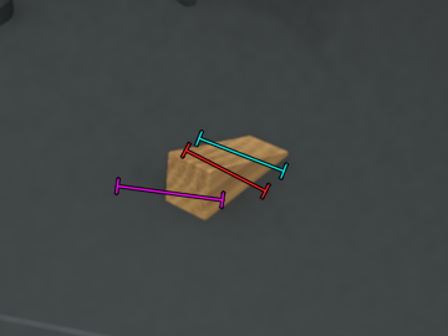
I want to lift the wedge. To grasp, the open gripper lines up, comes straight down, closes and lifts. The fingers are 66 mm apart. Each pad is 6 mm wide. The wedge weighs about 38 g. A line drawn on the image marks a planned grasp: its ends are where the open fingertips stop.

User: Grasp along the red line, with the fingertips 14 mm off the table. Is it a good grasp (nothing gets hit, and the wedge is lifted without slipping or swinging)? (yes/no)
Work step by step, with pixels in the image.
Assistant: Open fingertips: (185, 150) and (265, 191)
Way in: clear.
The fingers overlap it by 12 mm from their tips.
Width at the pads: 32 mm
Once gripped, the pads press on it head-on.
Weight: about 38 g
Center of mass: (219, 170), 1 mm horizontally from the middle of where it's gripped
The pads can hold that.
Answer: yes
